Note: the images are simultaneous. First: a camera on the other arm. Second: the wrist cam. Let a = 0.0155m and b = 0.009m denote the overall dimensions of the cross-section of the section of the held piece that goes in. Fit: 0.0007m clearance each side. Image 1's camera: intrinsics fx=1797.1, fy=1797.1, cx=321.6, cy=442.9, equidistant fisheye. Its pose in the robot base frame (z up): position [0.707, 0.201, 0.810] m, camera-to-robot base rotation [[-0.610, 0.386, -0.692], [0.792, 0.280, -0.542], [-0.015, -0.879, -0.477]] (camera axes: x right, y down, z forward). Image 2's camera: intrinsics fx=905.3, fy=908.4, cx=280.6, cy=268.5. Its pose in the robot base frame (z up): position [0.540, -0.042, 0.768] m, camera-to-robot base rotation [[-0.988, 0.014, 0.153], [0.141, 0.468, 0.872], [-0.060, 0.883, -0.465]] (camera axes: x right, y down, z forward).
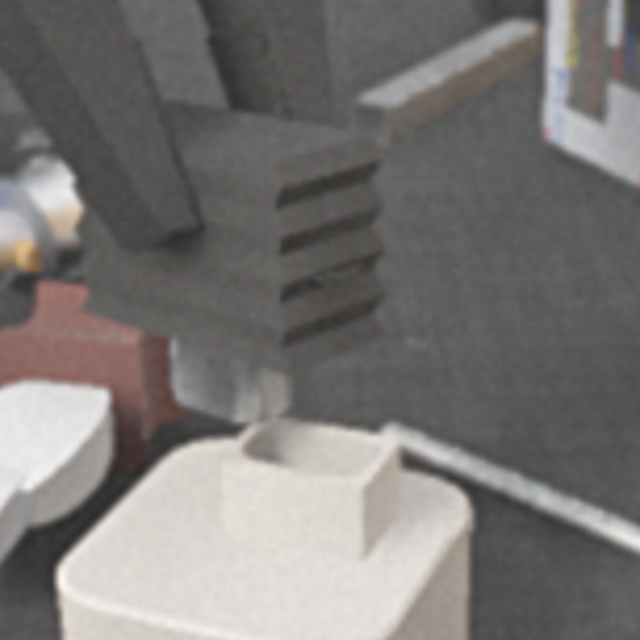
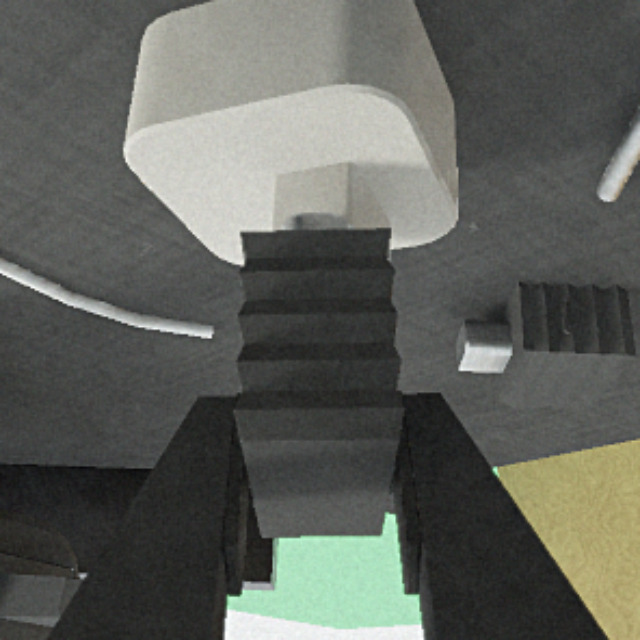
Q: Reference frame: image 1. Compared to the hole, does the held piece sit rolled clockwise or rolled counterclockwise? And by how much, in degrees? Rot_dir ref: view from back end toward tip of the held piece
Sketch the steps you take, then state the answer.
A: Across its tip, its midline runs from (208, 412) to (256, 393)
Matched to the hole, that would run from (218, 414) to (246, 391)
So it's rolled about 20° clockwise
=> 20 deg clockwise
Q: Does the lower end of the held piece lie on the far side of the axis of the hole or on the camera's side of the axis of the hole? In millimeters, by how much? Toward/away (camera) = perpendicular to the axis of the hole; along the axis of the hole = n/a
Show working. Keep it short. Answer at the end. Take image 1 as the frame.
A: Image 1: tip at (232, 402), hole at (310, 449)
Image 2: tip at (315, 243), hole at (332, 260)
Let g be the gap along the axis, d the offset away from image 1's camera, and s the offset to the right in image 1
s ≈ -9.6 mm
In image 1 it looks 6.1 mm out along the axis: 0.88 g + 0.48 d + 0.01 s = 6.1
In image 2 it looks -2.4 mm out along the axis: 0.88 g - 0.34 d + 0.33 s = -2.4
Solving: g = 3.4 mm, d = 6.6 mm
=> 6.6 mm to the far side
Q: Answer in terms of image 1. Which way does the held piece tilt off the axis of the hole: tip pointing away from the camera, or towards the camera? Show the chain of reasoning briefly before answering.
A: Tip at (232, 402)
30 mm back along its center line: (220, 173)
If it were straight, that would be at (223, 180)
The difference has a component of 8.1 px away from the camera
At about 2.82 px/mm, that's 8.1 / 2.82 = 2.9 mm
Its back end leans asin(2.9 / 30) = 6° that way, so its tip points towards the camera
=> Towards
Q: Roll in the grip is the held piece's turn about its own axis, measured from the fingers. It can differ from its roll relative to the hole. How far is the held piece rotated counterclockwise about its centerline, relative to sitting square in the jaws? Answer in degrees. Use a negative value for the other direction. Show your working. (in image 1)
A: Across its tip, its midline runs from (208, 412) to (256, 393)
Square in the fingers, that would run from (208, 412) to (256, 393)
So it's rolled about 0°
=> 0
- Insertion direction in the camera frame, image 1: [0.02, 0.88, 0.48]
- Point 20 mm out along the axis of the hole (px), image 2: (327, 385)
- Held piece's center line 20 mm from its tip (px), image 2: (318, 374)
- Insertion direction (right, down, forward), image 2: [0.06, -0.88, 0.46]
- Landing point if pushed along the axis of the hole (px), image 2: (316, 221)
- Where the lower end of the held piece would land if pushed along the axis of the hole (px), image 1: (233, 427)
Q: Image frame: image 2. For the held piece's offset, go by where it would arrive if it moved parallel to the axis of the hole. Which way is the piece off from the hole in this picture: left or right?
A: left
